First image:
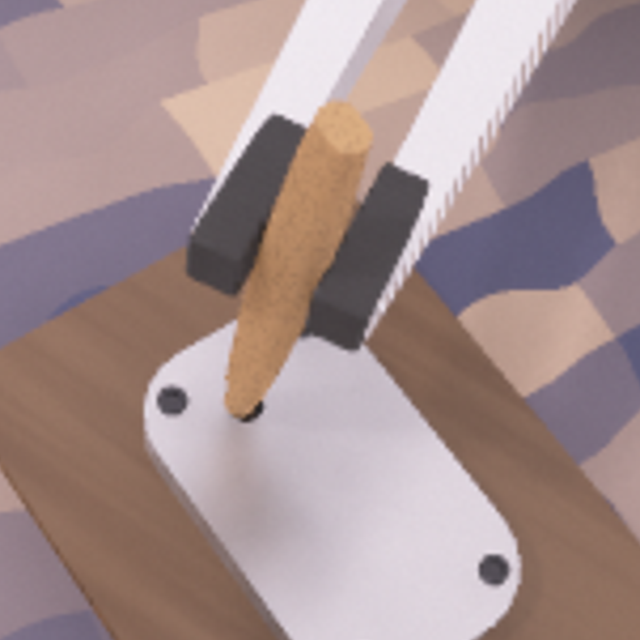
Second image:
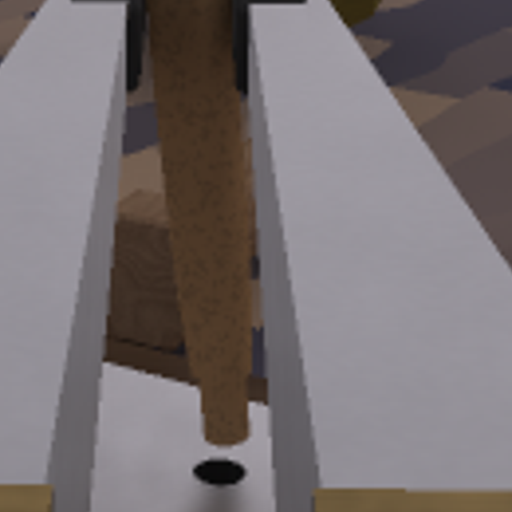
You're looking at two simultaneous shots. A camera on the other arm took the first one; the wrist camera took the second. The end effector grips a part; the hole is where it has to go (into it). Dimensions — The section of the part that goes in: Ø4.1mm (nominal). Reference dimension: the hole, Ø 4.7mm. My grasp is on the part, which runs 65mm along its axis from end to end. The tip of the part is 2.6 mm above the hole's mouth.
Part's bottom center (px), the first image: (239, 401)
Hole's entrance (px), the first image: (246, 405)
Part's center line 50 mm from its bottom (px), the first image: (312, 211)
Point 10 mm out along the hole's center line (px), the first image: (252, 369)
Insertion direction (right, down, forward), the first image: [0.00, 0.50, 0.87]
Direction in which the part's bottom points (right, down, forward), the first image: [-0.07, 0.42, 0.91]
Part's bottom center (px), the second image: (227, 436)
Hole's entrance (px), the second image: (219, 472)
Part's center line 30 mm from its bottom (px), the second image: (197, 102)
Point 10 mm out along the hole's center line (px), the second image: (221, 362)
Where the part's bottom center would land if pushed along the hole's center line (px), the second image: (226, 465)
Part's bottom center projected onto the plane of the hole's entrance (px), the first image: (237, 410)
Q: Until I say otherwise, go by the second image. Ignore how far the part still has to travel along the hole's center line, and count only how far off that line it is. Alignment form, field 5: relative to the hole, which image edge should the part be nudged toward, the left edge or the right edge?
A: Left edge
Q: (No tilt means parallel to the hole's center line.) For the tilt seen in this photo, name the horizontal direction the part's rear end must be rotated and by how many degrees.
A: Right, 6°
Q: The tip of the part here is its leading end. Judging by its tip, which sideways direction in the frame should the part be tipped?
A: Left
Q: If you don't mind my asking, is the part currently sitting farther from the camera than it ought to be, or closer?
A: farther
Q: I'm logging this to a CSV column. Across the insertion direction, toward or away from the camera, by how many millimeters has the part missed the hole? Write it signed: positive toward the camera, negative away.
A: -1
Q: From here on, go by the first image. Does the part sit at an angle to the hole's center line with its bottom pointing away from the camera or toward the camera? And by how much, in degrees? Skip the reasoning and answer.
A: Away, 4 deg
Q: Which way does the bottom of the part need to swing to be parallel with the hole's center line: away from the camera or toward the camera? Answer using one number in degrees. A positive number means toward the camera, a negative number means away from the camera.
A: 4
